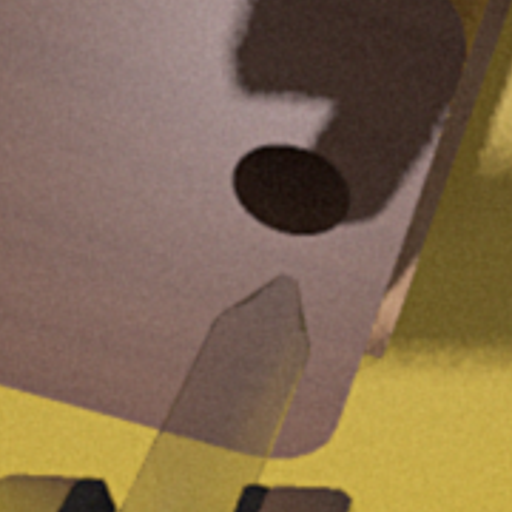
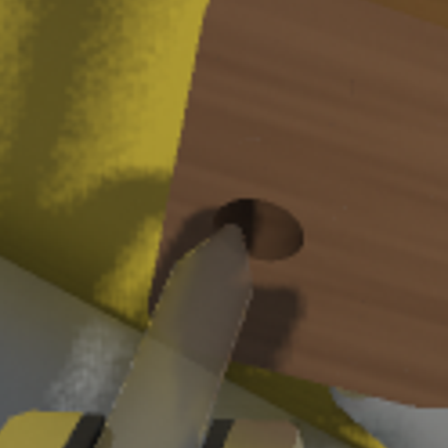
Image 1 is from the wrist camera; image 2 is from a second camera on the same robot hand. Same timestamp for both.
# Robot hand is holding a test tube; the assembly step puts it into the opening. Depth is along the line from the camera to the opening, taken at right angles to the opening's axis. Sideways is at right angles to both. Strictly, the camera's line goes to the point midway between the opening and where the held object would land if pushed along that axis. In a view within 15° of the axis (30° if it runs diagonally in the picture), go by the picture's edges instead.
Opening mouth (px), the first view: (291, 191)
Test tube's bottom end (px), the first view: (286, 283)
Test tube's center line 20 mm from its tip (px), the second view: (183, 358)
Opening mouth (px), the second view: (259, 230)
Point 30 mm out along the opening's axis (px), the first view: (187, 408)
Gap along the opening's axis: 6.5 mm
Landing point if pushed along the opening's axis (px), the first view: (305, 242)
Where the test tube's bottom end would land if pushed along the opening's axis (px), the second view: (246, 194)
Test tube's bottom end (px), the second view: (232, 230)

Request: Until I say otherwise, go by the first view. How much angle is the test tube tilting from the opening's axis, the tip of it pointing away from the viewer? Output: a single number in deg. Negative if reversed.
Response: -0.9

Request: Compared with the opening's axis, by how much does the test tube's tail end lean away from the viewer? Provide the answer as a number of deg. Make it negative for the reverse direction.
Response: +0.9

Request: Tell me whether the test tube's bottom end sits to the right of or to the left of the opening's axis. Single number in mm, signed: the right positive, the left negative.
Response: +3.3

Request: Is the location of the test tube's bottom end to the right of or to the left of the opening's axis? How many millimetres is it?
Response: 3.3 mm right

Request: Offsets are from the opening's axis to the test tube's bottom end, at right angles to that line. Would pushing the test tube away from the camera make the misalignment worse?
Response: Yes

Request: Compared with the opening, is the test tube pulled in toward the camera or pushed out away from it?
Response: Pushed out
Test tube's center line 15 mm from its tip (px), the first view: (237, 392)

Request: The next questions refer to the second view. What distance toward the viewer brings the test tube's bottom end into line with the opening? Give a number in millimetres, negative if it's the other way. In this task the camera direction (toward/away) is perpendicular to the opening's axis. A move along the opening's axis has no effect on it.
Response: -5.9
